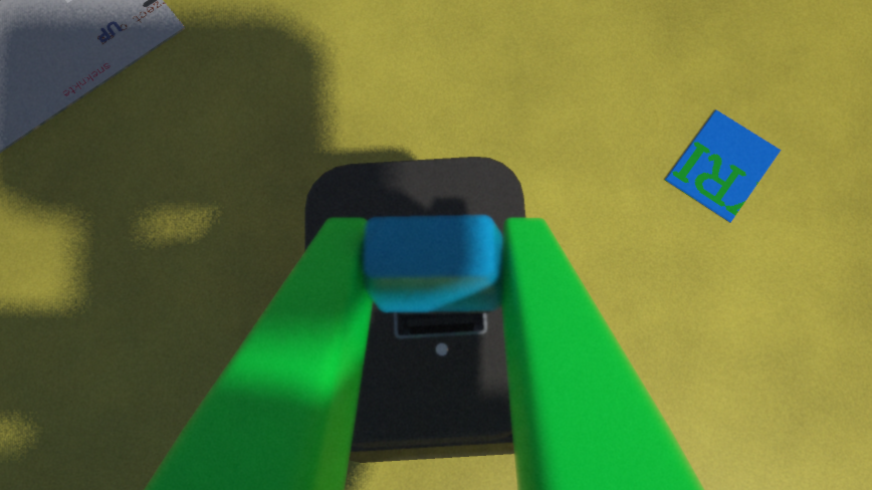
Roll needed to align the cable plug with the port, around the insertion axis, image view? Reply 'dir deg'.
ccw 3
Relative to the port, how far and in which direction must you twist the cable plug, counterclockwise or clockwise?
Twist it 3° counterclockwise.
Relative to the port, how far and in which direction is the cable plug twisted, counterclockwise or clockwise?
It's twisted 3° clockwise.
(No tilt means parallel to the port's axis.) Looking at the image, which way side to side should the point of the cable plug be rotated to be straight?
Left
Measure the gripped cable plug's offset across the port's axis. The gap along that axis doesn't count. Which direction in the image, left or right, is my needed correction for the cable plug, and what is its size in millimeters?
Left, 1.2 mm
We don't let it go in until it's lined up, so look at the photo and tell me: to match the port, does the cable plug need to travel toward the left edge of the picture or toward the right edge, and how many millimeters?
Toward the left edge, 1.2 mm
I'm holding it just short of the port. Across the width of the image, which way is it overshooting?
To the right.
